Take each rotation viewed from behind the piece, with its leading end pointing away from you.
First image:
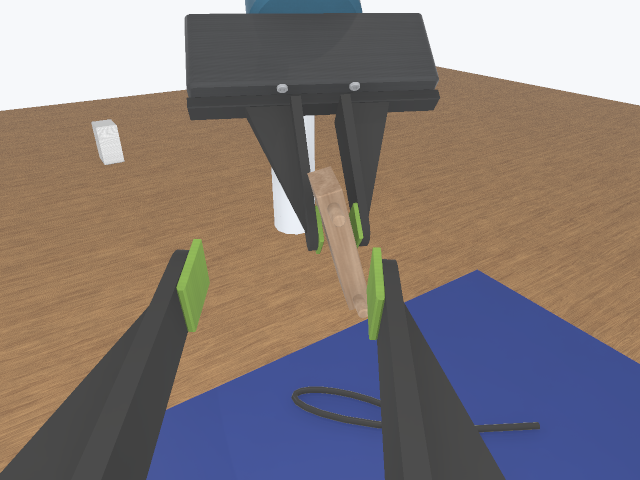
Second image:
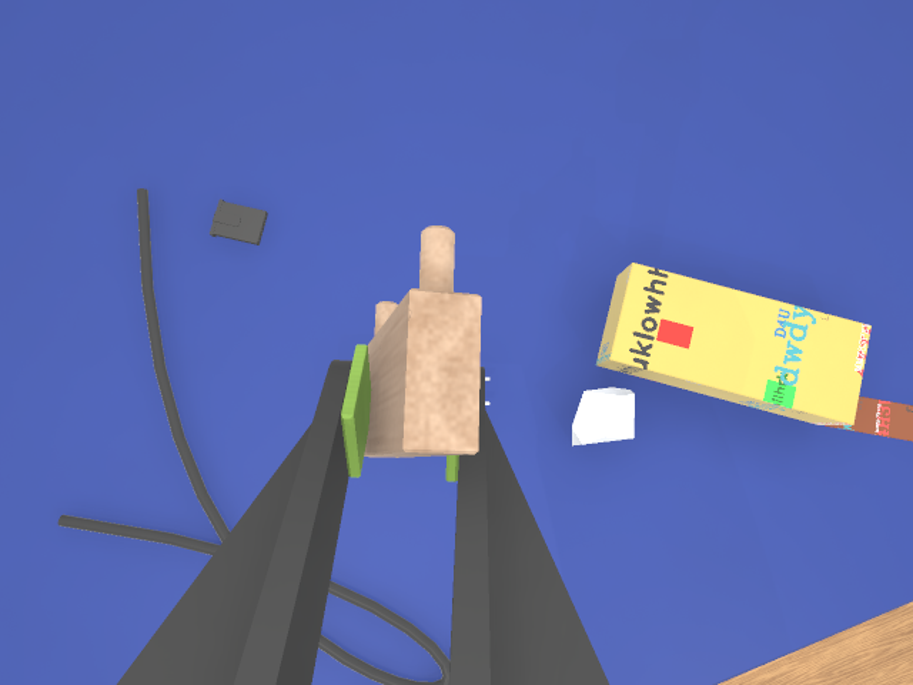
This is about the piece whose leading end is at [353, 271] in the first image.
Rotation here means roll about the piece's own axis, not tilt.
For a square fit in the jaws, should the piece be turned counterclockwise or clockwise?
Counterclockwise
